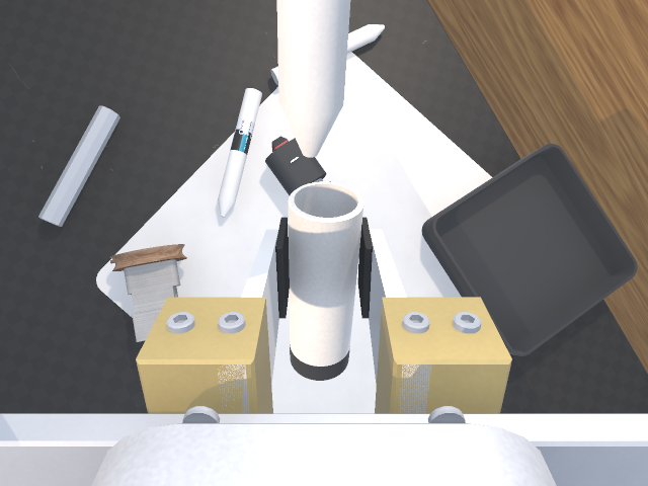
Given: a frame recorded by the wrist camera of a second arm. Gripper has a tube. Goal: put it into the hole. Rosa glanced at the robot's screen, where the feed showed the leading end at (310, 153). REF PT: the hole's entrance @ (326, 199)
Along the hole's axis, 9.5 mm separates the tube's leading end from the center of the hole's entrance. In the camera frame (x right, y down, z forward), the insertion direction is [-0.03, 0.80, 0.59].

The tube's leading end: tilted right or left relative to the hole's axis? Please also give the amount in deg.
0°

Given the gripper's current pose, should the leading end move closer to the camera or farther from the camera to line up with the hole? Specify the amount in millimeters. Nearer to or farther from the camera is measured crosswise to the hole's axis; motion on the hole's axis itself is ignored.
Closer, 6 mm

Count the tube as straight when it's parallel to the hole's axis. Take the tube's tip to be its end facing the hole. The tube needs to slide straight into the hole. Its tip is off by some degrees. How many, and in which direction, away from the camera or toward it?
2 degrees, away from the camera.

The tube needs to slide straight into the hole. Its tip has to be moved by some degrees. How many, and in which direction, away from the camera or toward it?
2 degrees, toward the camera.

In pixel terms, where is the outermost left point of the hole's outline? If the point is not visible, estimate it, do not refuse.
(294, 198)

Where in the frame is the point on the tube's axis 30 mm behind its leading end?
(313, 25)

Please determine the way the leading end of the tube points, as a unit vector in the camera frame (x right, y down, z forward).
[-0.04, 0.78, 0.63]

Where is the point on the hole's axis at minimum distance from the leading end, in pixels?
(327, 165)

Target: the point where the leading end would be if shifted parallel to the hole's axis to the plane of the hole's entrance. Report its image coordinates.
(309, 187)

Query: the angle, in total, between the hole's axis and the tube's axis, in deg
2°
